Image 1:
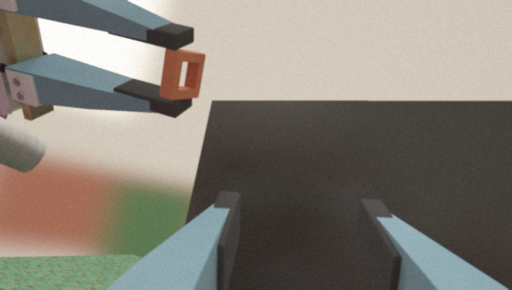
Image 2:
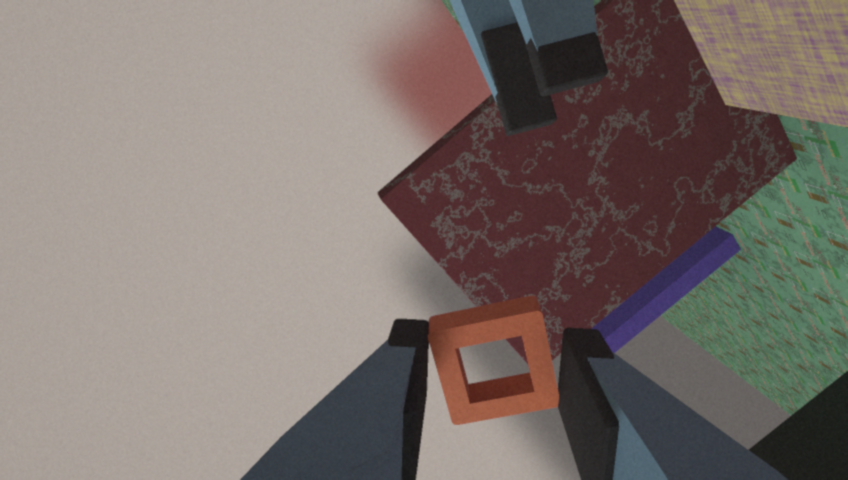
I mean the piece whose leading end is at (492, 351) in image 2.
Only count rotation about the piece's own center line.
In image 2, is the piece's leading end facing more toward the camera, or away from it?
Away
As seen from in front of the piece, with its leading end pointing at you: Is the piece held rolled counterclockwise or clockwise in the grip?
Clockwise
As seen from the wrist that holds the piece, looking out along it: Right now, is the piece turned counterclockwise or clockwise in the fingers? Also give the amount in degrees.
15.5° counterclockwise
